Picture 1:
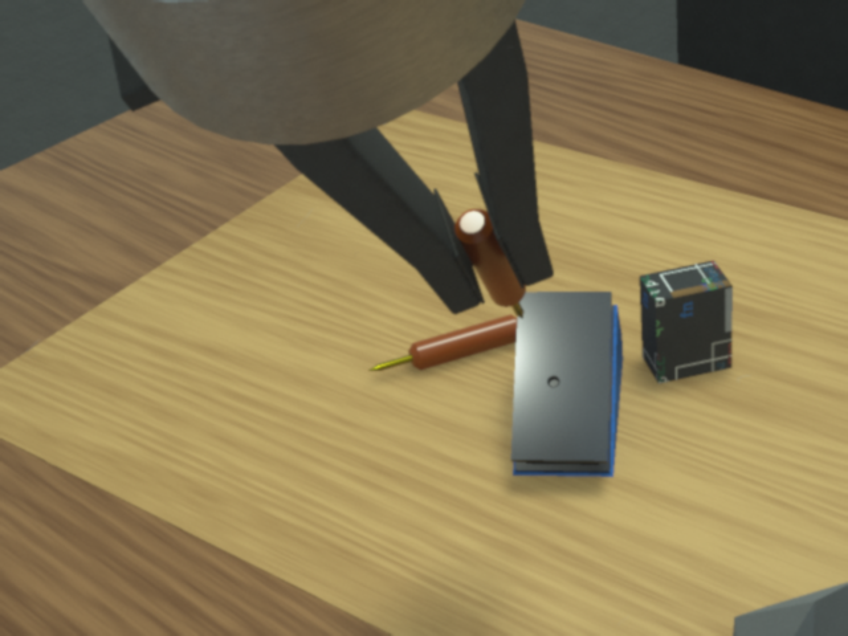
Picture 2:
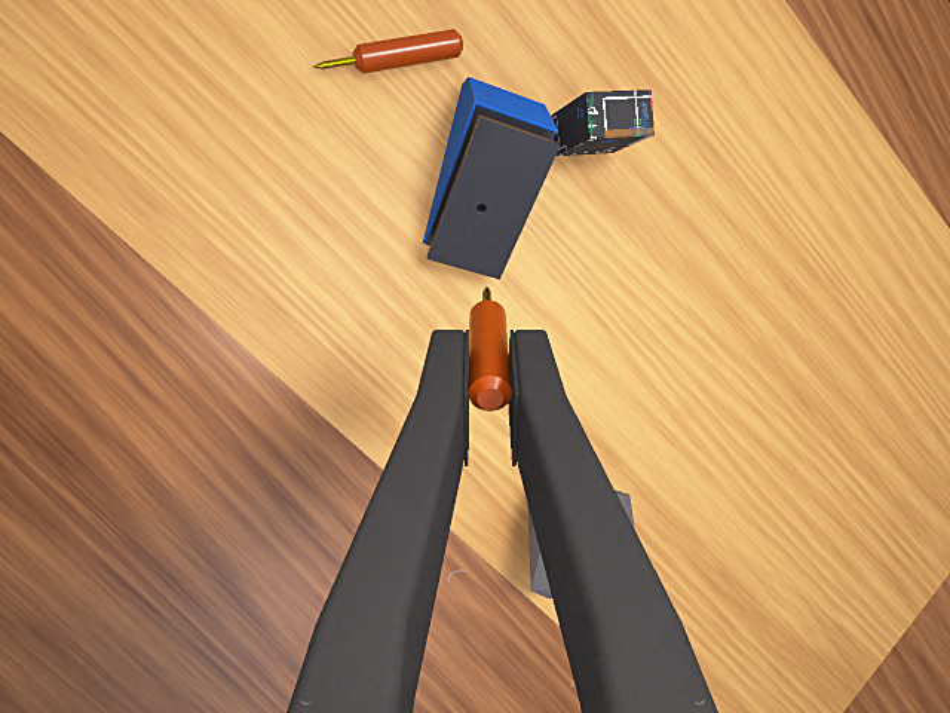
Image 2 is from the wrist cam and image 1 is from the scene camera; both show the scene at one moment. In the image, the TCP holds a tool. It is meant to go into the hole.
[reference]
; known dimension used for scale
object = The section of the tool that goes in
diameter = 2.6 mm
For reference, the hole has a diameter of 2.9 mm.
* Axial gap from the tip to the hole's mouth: 53.3 mm
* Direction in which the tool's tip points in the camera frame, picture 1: [0.28, 0.42, 0.86]
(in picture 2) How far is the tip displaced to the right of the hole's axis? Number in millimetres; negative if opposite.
-3.2
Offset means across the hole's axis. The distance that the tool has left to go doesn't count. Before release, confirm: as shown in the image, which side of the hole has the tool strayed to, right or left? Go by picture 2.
Left
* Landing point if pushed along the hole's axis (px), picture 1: [542, 382]
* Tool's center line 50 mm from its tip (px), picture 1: [478, 234]
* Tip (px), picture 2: [486, 286]
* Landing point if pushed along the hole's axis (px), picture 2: [472, 206]
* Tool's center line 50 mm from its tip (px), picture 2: [489, 383]
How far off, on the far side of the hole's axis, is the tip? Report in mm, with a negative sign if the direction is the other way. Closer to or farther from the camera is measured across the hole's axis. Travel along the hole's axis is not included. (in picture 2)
-1.5
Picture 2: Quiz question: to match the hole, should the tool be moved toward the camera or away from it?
Away from it
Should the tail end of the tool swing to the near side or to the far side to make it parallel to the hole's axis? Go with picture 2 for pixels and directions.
Far side
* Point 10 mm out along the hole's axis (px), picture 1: [550, 370]
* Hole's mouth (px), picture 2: [481, 208]
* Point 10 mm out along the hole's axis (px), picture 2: [484, 221]
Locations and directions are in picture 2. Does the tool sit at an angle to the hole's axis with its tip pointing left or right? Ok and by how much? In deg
Right, 3.8°
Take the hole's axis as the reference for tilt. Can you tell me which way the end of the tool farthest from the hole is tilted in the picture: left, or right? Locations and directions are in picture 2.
Left
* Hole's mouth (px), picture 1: [553, 381]
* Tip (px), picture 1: [522, 318]
